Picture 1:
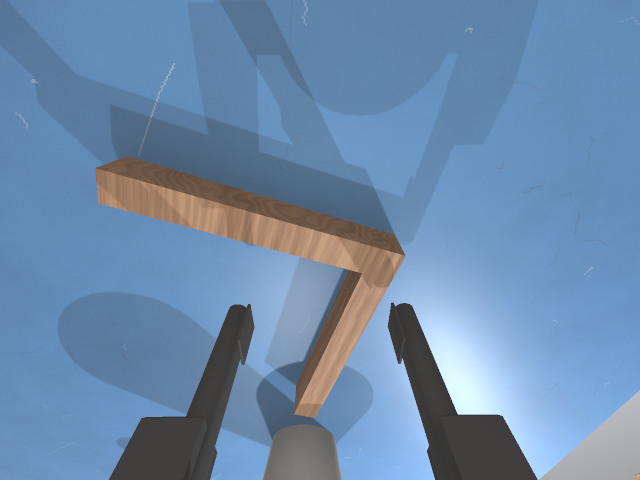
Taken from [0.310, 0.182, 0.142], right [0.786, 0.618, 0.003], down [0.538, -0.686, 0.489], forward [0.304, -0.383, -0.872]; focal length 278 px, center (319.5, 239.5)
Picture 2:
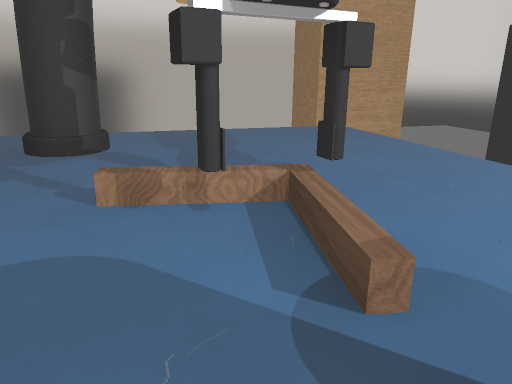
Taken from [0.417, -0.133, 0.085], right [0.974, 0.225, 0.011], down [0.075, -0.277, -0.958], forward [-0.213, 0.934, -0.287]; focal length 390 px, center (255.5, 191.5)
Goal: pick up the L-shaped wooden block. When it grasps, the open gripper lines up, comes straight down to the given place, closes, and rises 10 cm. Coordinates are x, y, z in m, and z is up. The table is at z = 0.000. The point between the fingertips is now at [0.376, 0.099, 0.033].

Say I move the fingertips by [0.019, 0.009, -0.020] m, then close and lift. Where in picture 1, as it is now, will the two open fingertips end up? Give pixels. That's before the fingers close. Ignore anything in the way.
[294, 296] and [415, 295]

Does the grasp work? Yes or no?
Yes

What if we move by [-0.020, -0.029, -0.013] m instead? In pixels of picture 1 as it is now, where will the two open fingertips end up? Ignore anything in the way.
[202, 313] and [325, 312]

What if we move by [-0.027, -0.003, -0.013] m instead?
[212, 280] and [344, 279]
